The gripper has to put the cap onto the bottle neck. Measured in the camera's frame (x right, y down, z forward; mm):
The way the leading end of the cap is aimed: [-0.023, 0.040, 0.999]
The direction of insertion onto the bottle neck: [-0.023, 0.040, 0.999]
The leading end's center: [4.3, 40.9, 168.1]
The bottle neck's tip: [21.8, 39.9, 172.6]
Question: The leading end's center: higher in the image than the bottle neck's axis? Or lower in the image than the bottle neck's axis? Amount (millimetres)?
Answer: 1 mm lower
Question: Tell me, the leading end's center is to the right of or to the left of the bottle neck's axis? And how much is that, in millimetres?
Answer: 18 mm left
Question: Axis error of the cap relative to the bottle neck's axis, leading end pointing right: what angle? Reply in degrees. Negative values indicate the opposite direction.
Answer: 0.0
